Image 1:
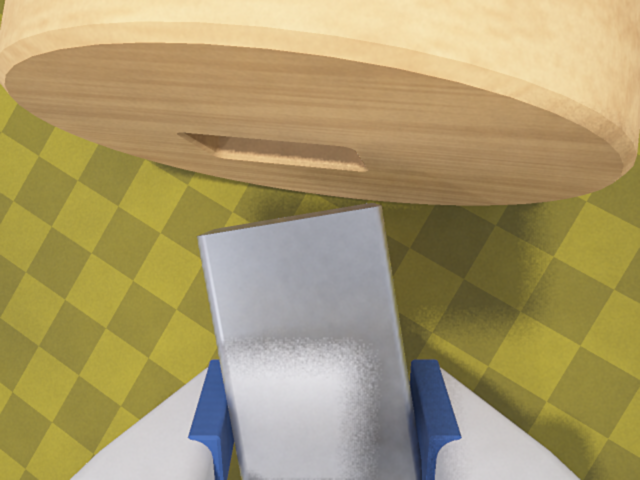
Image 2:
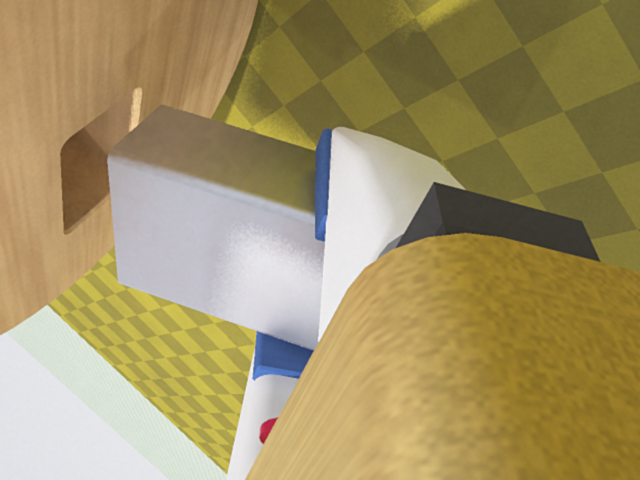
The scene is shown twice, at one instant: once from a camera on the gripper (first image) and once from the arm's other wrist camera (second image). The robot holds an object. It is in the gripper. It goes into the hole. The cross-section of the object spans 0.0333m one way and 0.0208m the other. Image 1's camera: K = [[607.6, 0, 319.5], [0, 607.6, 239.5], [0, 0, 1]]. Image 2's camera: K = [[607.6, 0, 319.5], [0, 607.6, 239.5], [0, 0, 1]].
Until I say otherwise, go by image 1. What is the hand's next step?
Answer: Swing the object's back end 18 degrees left and 7 degrees toward the camera, pivoting on its tip. Turn it 12 degrees counterclockwise, as seen from its back end. Shift the object 4.6 mm left and 5.0 mm away from the camera. Then guide it straight in.
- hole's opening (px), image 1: (276, 153)
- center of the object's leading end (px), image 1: (291, 218)
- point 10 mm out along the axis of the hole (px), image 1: (269, 202)
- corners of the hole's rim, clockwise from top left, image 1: (176, 132), (349, 147), (366, 171), (218, 157)
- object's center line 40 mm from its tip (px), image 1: (325, 418)
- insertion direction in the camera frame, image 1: [0.14, -0.99, 0.06]
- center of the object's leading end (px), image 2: (141, 196)
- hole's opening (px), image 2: (101, 165)
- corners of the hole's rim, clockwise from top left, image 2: (62, 145), (140, 87), (129, 180), (66, 235)
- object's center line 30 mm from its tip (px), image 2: (280, 241)
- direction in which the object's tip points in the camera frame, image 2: [-0.94, -0.30, 0.12]
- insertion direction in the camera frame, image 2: [-0.80, -0.59, 0.03]
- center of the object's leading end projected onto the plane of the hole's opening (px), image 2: (90, 158)
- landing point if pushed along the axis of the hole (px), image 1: (300, 151)
